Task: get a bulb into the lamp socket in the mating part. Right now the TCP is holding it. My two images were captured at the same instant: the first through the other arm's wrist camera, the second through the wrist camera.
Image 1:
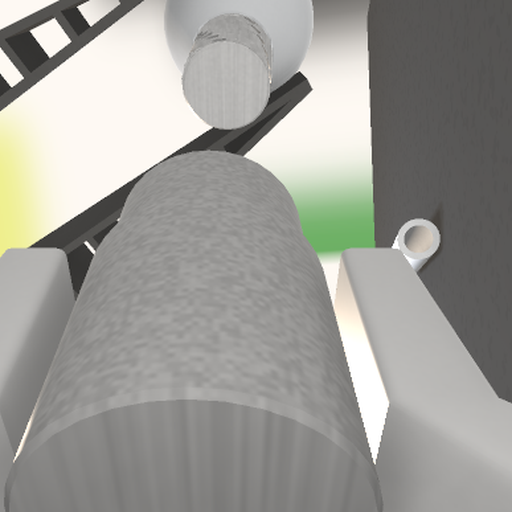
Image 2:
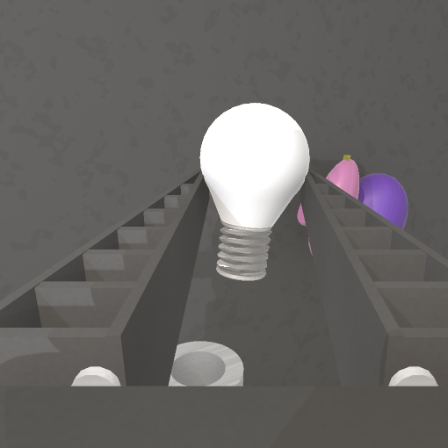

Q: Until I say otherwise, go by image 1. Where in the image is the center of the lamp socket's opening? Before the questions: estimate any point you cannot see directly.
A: [210, 239]
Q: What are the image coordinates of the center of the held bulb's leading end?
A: [226, 88]
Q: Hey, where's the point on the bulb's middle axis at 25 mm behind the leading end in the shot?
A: [234, 42]
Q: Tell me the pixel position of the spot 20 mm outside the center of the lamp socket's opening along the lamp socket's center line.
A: [213, 189]
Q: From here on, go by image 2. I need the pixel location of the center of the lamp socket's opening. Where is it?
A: [198, 367]
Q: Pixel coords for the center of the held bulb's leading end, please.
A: [240, 272]
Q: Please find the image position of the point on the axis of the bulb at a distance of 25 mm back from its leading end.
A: [249, 197]
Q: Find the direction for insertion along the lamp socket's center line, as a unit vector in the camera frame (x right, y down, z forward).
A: [-0.04, 0.97, 0.24]
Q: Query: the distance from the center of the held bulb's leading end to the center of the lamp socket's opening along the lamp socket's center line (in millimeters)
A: 28.6
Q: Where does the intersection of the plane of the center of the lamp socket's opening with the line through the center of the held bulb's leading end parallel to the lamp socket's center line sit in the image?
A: [237, 349]
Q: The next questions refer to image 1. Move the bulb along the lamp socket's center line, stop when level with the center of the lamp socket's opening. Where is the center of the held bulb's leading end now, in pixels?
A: [225, 139]
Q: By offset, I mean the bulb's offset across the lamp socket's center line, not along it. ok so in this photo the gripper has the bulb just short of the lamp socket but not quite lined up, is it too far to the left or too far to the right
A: too far to the right
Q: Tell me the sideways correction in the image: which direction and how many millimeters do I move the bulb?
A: Left, 1.6 mm
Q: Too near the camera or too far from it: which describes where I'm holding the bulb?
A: Too near the camera.
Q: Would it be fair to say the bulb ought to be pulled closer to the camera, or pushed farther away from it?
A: pushed
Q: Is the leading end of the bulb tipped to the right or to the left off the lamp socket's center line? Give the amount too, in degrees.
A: 4° left
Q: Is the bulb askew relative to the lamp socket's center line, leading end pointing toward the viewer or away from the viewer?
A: Away
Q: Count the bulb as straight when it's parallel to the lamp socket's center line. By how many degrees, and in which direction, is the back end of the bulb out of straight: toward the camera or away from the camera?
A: 8°, toward the camera
